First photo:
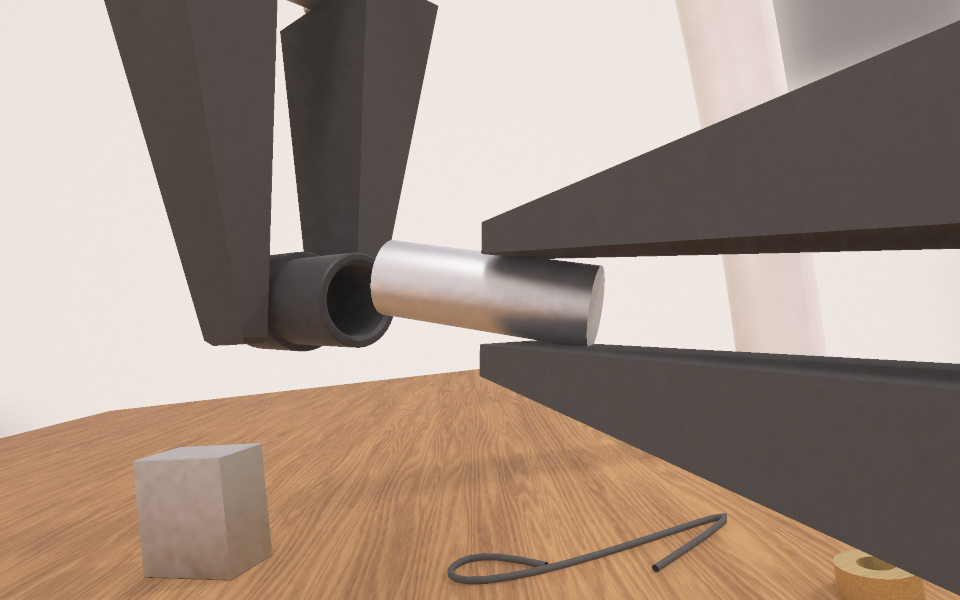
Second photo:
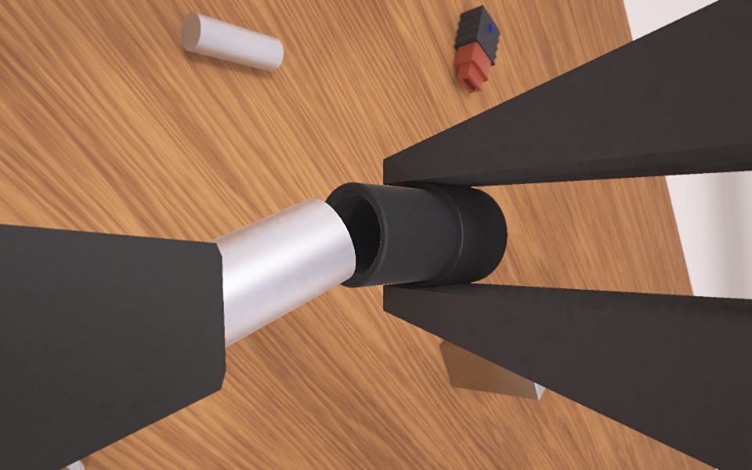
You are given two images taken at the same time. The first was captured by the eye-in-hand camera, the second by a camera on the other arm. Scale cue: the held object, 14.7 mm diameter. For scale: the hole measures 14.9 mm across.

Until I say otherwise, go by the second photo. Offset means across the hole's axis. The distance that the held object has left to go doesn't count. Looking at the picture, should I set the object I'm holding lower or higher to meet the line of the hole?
higher
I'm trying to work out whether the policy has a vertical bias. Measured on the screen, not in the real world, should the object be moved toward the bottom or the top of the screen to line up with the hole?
Top
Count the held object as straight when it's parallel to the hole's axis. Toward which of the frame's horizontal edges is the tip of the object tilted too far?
Toward the top edge
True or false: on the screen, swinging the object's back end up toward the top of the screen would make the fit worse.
False
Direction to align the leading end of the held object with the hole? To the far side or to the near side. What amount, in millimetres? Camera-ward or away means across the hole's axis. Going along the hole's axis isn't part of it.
4.3 mm to the far side
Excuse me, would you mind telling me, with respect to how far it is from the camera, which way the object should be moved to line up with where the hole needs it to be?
Farther from the camera
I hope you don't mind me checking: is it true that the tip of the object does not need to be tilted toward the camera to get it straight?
Yes
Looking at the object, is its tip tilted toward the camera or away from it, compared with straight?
toward
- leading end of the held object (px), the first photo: (389, 277)
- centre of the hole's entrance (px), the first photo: (360, 300)
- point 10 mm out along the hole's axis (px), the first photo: (391, 299)
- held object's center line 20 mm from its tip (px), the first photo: (486, 291)
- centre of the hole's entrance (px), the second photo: (348, 235)
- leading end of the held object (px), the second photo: (327, 239)
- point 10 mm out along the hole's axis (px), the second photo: (304, 235)
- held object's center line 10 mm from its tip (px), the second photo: (275, 265)
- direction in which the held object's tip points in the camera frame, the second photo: [0.75, -0.39, 0.54]
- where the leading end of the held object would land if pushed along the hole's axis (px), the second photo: (364, 239)
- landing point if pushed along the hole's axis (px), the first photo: (363, 279)
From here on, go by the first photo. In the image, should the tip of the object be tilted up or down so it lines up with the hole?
down
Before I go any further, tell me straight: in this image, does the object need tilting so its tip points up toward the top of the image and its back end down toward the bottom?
No
